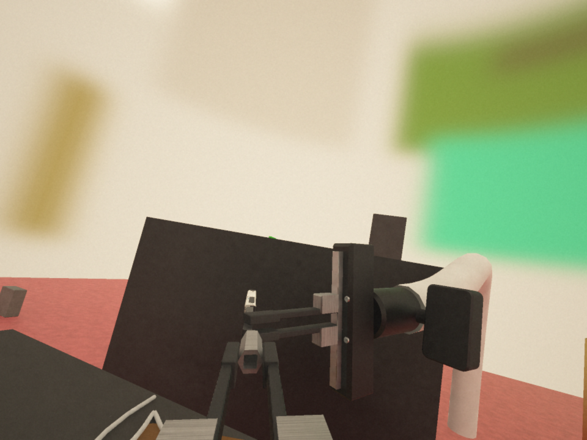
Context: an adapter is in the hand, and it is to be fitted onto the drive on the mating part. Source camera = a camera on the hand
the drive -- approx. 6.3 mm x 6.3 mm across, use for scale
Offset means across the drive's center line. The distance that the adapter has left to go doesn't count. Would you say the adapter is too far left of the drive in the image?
No

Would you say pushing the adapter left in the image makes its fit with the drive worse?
No
